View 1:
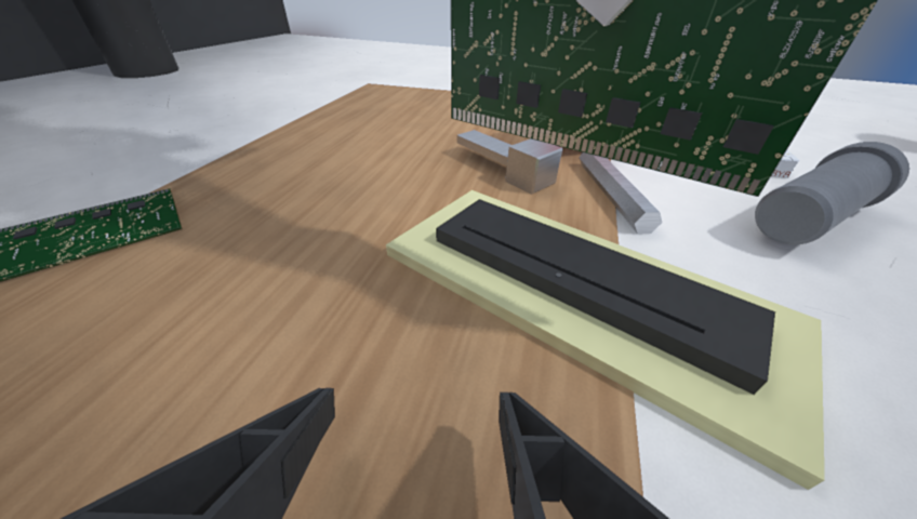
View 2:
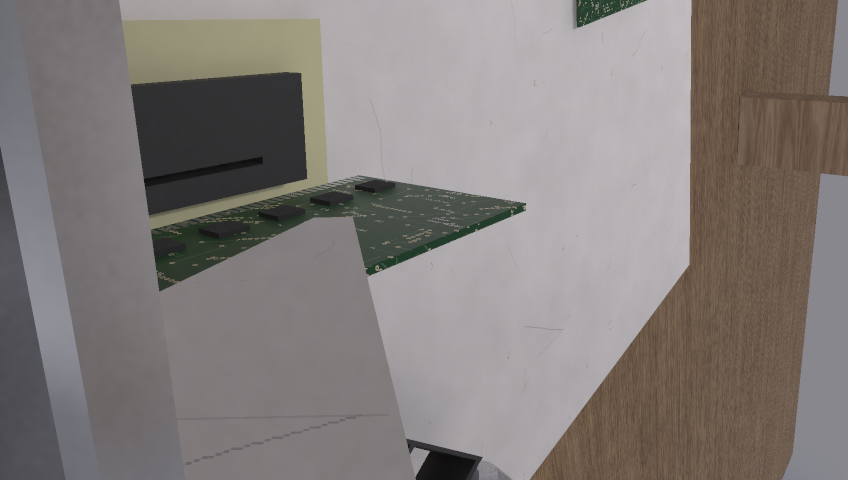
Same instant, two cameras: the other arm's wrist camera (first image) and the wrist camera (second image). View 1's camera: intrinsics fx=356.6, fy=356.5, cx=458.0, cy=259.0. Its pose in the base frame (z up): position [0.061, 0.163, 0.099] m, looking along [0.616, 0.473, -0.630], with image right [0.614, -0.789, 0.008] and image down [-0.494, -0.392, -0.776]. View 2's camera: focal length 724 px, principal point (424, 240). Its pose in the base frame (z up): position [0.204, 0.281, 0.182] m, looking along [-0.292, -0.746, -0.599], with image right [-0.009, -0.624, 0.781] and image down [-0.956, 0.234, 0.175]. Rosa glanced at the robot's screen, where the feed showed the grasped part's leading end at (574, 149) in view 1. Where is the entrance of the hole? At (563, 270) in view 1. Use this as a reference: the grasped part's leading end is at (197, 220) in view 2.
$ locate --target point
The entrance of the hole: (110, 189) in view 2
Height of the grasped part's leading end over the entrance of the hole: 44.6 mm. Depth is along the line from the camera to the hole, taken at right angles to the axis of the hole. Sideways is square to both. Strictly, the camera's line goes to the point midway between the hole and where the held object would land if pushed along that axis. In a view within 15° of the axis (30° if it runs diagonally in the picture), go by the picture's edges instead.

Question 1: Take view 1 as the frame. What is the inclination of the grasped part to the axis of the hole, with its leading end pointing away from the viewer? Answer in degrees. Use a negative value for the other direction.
0
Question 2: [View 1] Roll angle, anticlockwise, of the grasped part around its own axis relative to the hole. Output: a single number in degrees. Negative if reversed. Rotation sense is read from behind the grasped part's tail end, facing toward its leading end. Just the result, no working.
1
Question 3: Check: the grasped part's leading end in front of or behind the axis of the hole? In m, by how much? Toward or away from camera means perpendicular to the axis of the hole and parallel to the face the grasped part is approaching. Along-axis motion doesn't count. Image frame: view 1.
0.0025 m behind
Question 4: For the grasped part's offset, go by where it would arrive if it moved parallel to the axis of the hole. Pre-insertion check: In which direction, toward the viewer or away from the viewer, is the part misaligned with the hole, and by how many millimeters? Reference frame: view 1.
Away from the viewer, 2.5 mm
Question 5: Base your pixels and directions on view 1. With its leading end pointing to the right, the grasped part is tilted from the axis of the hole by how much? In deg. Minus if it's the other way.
0
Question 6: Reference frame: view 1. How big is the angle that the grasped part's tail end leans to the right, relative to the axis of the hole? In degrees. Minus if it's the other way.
0
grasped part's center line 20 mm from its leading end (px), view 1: (590, 76)
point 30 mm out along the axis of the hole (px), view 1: (581, 199)
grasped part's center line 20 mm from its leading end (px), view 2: (261, 238)
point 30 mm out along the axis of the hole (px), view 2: (181, 207)
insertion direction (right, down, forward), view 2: [-0.78, -0.18, 0.60]
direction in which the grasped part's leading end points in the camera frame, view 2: [-0.78, -0.18, 0.60]
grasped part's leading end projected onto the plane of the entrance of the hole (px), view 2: (86, 191)
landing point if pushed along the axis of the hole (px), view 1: (549, 262)
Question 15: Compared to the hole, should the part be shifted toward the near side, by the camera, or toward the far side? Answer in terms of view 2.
Toward the far side, 5.7 mm.
